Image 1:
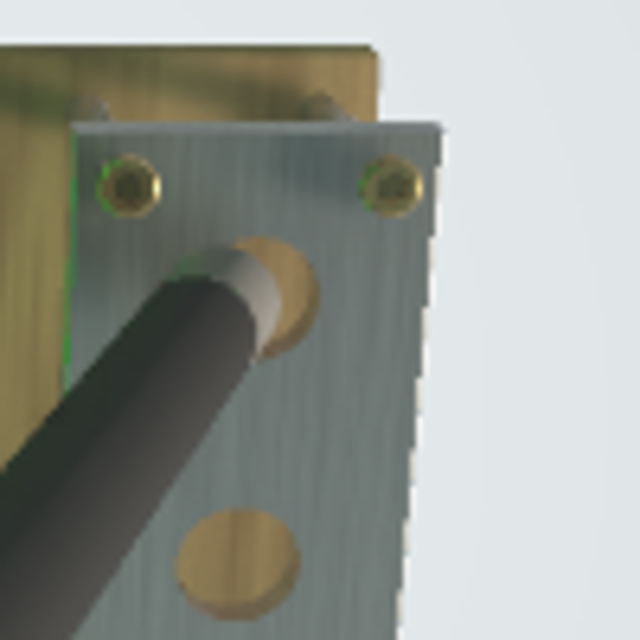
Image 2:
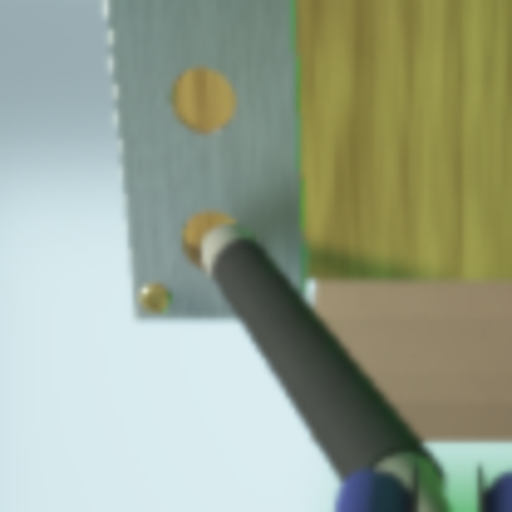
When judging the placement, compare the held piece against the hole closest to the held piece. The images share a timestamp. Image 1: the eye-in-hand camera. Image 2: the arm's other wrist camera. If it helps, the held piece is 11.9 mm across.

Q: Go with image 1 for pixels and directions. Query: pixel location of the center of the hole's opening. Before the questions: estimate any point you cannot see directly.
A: [255, 299]
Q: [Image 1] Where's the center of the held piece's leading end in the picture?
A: [223, 299]
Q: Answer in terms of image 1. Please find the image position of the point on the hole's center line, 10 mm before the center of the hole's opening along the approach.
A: [274, 328]
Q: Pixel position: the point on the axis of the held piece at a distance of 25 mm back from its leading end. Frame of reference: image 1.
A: [171, 368]
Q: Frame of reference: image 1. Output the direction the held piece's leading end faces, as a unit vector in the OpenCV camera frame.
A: [0.36, -0.30, 0.89]
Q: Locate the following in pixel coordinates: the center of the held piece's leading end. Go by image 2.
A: [228, 249]
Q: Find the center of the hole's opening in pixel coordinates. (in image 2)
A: [212, 241]
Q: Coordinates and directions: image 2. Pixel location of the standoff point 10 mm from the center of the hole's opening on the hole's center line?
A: [203, 255]
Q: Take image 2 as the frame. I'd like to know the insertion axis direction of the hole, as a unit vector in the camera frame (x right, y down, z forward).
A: [0.00, -0.32, 0.95]
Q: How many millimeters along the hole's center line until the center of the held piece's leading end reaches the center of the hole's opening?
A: 3 mm
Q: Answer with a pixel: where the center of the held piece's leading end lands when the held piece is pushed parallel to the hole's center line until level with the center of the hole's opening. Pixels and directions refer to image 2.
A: [230, 245]
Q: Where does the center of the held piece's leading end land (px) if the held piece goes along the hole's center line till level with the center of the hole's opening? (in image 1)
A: [218, 291]
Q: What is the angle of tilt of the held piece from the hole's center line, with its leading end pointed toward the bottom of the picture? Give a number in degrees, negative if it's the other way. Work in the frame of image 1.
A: 0
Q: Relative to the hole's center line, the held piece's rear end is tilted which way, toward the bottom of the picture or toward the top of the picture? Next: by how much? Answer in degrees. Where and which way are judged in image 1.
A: 0°
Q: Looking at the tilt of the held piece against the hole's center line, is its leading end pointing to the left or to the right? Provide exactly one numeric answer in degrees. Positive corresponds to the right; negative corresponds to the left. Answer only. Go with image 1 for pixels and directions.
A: 21
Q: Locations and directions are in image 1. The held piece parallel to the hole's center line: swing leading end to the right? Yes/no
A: no
